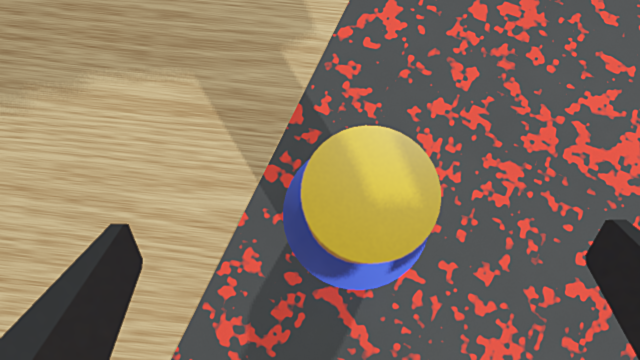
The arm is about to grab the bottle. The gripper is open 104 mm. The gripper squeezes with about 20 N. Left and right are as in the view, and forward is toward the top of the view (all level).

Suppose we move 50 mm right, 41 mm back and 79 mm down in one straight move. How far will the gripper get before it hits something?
All the way
